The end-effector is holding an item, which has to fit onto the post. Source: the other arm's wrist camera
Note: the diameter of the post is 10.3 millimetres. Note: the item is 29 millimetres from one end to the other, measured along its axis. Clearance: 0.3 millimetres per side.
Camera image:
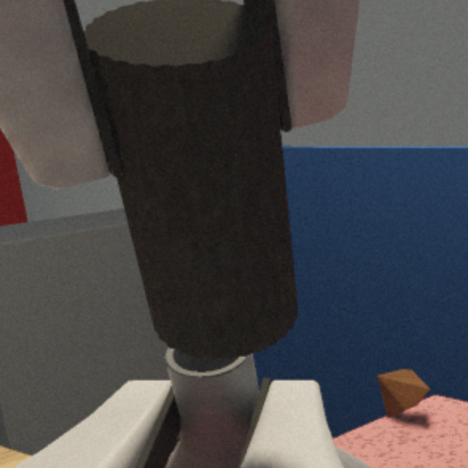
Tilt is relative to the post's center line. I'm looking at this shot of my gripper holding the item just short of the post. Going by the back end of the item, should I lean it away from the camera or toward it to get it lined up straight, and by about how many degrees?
Away from the camera, 3°
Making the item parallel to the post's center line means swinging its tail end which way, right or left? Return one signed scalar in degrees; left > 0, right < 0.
+1
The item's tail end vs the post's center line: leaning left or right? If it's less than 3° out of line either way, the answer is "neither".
neither
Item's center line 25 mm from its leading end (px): (186, 80)
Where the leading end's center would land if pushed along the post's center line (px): (239, 379)
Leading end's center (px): (226, 314)
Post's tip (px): (208, 350)
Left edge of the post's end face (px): (164, 358)
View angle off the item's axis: 54°
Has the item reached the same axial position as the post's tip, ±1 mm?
No
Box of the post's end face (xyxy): [164, 326, 251, 376]
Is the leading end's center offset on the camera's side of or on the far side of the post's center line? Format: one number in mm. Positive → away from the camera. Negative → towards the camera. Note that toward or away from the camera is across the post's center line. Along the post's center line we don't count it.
-6.7
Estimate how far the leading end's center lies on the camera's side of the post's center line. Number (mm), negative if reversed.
+6.7
